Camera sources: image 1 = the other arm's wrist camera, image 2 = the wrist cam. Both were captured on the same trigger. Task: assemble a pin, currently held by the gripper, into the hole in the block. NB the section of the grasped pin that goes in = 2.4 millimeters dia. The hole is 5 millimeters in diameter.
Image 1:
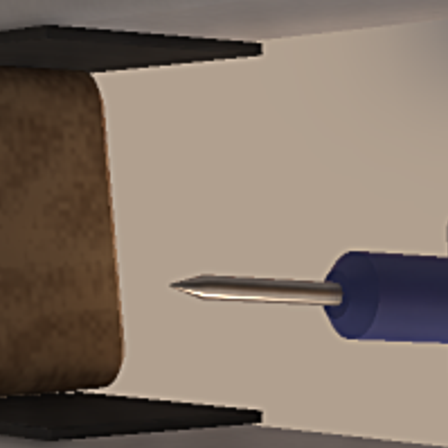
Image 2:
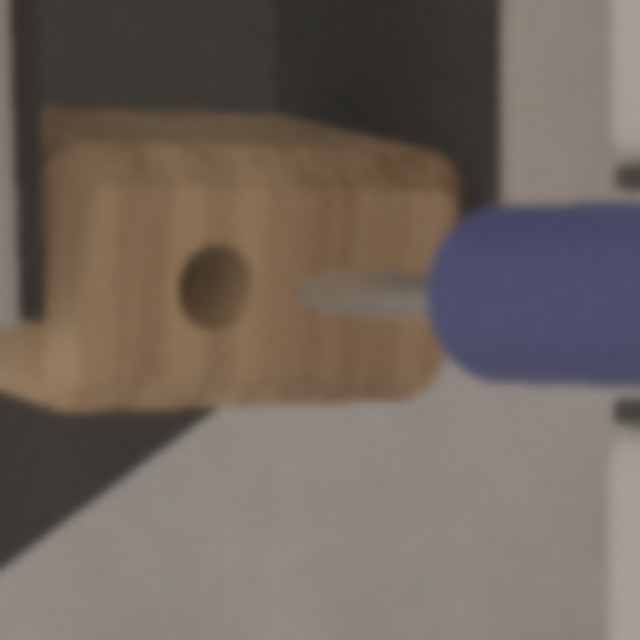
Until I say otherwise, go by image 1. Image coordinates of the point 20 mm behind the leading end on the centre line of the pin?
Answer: [342, 294]
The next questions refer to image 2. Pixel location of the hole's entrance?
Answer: [215, 287]
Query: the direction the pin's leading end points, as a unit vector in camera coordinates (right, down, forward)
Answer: [-0.59, -0.01, 0.81]
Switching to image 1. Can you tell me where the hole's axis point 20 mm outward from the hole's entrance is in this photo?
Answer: [237, 271]
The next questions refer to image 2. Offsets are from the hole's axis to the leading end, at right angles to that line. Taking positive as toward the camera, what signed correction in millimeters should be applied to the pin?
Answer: -2 mm
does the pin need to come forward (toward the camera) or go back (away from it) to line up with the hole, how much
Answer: back, 2 mm
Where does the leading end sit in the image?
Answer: [295, 293]
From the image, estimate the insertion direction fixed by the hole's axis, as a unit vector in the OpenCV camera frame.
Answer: [-0.64, -0.17, 0.75]
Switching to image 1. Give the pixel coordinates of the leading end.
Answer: [171, 285]
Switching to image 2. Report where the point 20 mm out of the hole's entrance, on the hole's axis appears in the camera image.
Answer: [419, 349]
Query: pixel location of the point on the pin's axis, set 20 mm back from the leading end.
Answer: [490, 294]
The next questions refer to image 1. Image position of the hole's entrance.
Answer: [79, 274]
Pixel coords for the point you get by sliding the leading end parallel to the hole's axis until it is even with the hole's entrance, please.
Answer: [89, 287]
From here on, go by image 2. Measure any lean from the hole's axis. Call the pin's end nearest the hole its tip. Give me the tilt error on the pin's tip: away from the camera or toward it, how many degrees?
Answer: Away from the camera, 7°
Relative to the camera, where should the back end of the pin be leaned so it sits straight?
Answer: Away from the camera
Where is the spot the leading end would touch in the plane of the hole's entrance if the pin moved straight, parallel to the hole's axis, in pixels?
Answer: [197, 264]
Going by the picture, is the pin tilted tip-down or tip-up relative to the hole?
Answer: tip-down
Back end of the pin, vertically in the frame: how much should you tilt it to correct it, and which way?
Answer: 8°, down
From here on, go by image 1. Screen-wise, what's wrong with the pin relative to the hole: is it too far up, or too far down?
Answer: It's too far down on the screen.
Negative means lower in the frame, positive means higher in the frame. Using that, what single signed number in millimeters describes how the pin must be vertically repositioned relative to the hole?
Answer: +1 mm
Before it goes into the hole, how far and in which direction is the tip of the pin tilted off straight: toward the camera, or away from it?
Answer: 10° away from the camera
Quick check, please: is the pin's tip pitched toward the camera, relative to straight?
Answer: No
